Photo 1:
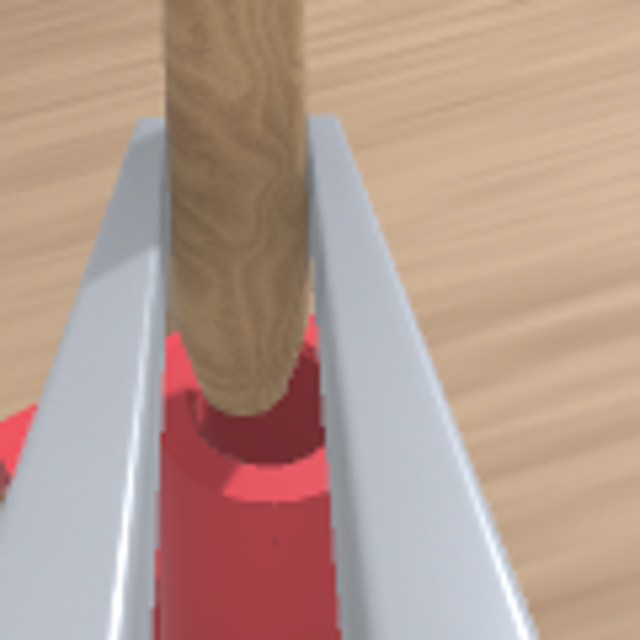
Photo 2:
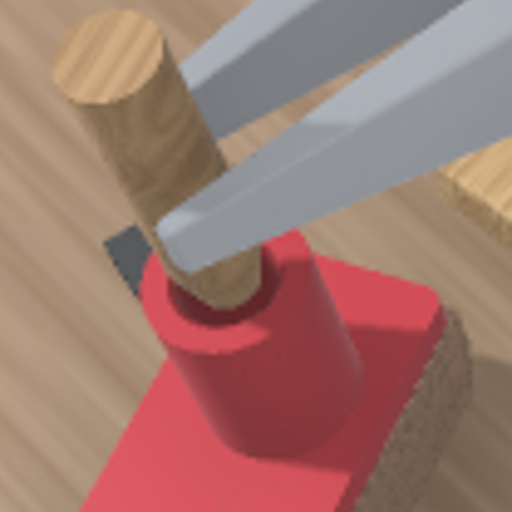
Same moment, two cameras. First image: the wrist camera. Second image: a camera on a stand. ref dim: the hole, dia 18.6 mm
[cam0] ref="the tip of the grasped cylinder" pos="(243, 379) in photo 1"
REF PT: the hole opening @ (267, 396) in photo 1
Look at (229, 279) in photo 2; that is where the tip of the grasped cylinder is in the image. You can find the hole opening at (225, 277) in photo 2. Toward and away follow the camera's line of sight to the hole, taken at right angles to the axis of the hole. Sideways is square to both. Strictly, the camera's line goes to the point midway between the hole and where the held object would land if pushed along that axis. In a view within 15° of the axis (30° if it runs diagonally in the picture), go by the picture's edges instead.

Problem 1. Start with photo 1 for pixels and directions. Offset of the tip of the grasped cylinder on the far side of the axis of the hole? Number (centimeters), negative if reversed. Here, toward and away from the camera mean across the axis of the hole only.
-0.01

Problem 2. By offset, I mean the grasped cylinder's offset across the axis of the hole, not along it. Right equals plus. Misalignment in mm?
-3.1 mm

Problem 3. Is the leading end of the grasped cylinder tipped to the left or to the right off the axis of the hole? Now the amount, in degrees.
0°
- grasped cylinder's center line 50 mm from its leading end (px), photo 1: (234, 35)
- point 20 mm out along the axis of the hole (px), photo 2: (191, 211)
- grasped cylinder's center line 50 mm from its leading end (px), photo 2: (134, 106)
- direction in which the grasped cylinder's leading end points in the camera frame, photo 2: [0.19, 0.50, 0.85]
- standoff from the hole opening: 0.28 cm
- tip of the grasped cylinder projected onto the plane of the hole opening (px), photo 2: (234, 288)
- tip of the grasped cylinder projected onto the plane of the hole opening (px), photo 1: (243, 396)
